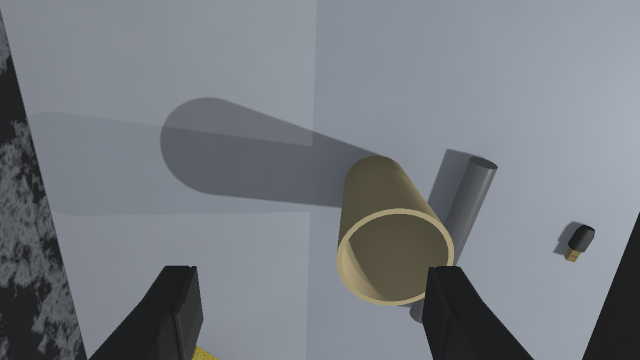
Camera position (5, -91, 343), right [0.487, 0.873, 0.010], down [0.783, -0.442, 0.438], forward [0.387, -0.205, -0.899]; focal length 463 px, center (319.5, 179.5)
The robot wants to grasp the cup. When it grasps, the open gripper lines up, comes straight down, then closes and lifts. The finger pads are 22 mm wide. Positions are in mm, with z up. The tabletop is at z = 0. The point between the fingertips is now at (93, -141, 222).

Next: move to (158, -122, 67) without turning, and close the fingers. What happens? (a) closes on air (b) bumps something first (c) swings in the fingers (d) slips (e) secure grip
e

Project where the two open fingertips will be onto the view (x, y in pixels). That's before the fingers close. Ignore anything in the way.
(331, 198) and (441, 198)

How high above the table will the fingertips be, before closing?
67 mm

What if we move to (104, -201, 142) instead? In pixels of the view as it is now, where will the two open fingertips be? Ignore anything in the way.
(152, 251) and (295, 252)

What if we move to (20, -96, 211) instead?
(190, 15) and (464, 18)

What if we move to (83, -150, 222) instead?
(159, 283) and (386, 284)

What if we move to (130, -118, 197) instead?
(317, 294) and (502, 295)

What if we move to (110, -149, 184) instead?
(229, 269) and (404, 269)

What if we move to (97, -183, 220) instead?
(113, 345) and (321, 345)

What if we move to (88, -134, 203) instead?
(222, 240) and (427, 241)

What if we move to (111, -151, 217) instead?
(211, 331) and (417, 331)
